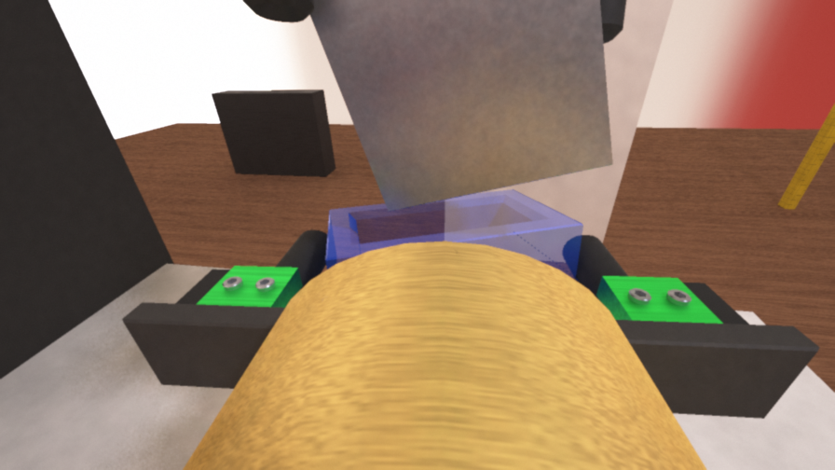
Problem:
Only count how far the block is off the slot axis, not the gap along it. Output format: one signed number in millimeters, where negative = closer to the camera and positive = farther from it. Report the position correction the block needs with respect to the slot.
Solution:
10.5

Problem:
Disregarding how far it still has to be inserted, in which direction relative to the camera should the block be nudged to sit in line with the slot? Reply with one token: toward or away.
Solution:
away

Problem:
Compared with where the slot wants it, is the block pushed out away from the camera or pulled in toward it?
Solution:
Pulled in

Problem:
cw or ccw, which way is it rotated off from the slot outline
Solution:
cw

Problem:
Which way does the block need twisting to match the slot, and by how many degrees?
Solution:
Counterclockwise, 29°

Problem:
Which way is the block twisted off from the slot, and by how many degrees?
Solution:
Clockwise, 29°

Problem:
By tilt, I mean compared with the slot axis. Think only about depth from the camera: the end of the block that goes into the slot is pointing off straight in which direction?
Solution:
Away from the camera

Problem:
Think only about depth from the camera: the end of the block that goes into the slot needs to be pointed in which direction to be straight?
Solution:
Toward the camera

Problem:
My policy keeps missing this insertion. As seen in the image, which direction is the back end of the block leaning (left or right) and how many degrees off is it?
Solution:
Left, 15 degrees

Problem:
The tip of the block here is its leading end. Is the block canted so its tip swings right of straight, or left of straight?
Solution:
Right

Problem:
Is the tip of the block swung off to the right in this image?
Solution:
Yes.

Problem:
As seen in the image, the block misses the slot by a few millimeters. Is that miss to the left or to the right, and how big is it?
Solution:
To the right, 12.6 mm

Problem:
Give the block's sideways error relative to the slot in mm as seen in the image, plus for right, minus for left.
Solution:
+12.6 mm
